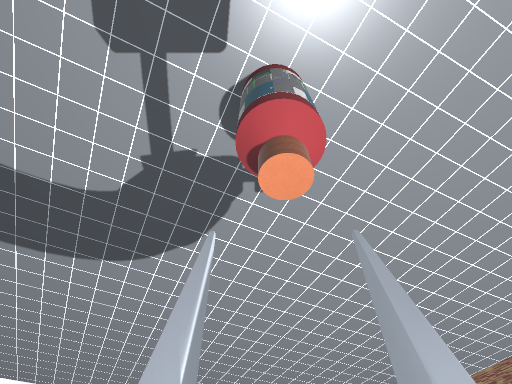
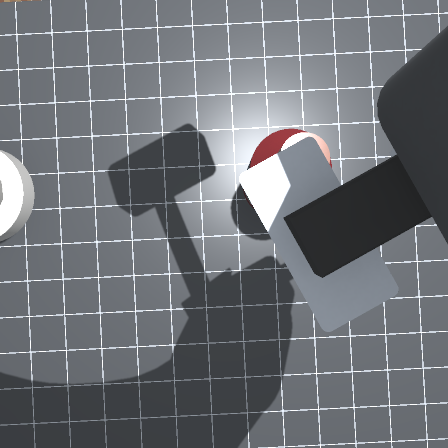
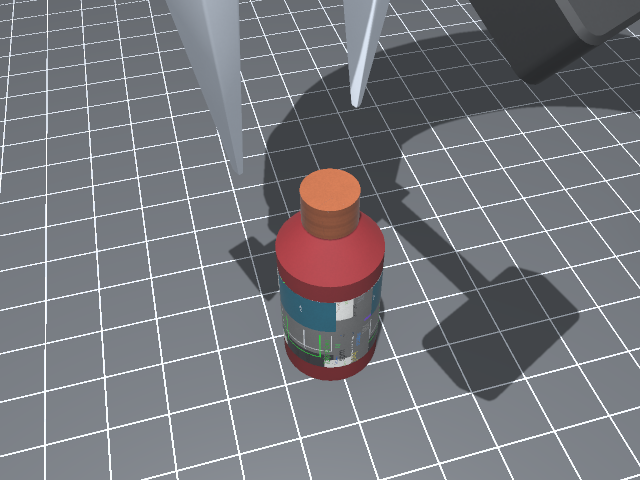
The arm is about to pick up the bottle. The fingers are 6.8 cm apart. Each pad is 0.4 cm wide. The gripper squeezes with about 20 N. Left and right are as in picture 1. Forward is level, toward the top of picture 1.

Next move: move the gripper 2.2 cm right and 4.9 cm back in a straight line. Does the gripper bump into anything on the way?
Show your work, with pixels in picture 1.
Path of the gripper's tip: (283, 233) to (316, 293)
Height above the table: 14.2 cm to 14.2 cm
Nothing is in the way.
Answer: No.
